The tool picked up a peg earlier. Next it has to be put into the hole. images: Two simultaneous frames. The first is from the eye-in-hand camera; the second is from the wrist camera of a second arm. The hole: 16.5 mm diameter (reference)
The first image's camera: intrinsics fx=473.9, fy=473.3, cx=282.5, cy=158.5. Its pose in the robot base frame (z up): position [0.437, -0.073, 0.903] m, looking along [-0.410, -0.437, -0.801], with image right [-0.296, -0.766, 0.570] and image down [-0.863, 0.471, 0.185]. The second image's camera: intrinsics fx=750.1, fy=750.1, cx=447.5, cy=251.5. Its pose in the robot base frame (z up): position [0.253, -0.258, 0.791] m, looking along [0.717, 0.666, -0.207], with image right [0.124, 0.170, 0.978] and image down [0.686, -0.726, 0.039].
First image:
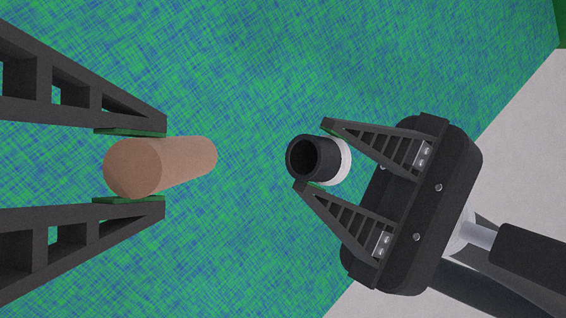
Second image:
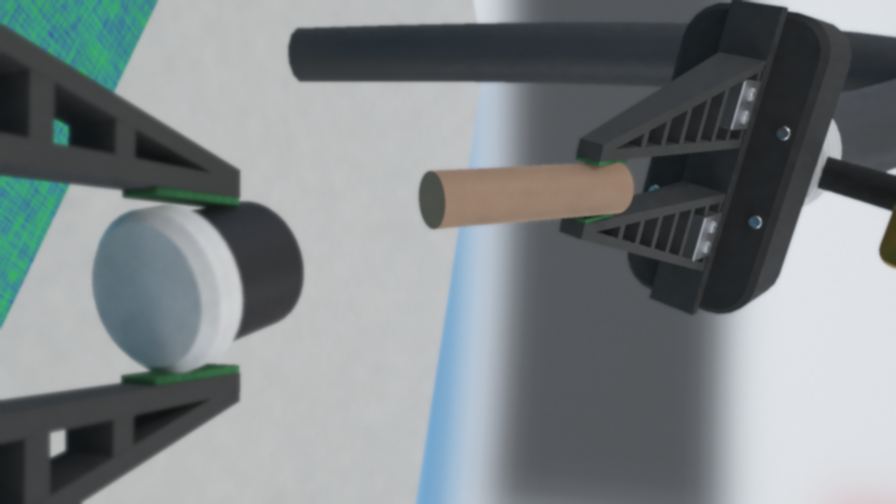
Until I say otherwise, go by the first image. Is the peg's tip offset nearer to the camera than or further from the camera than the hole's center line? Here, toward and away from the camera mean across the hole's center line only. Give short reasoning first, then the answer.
The first image: tip at (197, 155), hole at (302, 157)
The second image: tip at (431, 200), hole at (252, 264)
Let g be the gap along the axis, d the offset away from the first image's camera, and s the offset downward in the first image
s ≈ 4.1 mm
In the first image it looks 37.7 mm out along the axis: 0.62 g + 0.78 d - 0.01 s = 37.7
In the second image it looks 45.5 mm out along the axis: 0.66 g - 0.68 d + 0.32 s = 45.5
Solving: g = 64.2 mm, d = -2.7 mm
Answer: nearer
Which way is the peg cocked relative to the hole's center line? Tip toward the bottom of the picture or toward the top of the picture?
up
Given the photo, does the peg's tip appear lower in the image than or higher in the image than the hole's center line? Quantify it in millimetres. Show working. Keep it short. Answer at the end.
Tip at (197, 155), hole at (302, 157)
Gap along the axis ≈ 64.1 mm
Pushed straight in, it lands at (306, 166)
Its miss has a component of 8.7 px toward the bottom of the picture
Scale that way ≈ 2.15 px/mm
Offset = 8.7 / 2.15 = 4.0 mm
Answer: 4.0 mm lower
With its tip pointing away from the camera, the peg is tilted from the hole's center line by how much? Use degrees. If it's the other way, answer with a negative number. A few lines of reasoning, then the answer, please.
If it were straight, the peg would be seen about 51° from end-on
It's seen about 15° from end-on
Its tail end leans 51 - 15 = 36° nearer to the camera, so its tip points further from the camera
Answer: +36
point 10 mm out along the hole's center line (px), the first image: (289, 155)
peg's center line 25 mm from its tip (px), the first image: (176, 159)
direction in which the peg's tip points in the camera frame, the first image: [0.08, -0.06, 0.99]
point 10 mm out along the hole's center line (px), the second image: (288, 253)
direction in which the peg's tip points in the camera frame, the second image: [-0.88, 0.09, -0.47]
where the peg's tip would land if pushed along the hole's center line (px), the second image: (266, 244)
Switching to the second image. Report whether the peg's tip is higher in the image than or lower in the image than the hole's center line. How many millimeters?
2.6 mm higher
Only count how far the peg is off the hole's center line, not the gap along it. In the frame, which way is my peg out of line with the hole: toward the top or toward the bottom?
top
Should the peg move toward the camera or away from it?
away
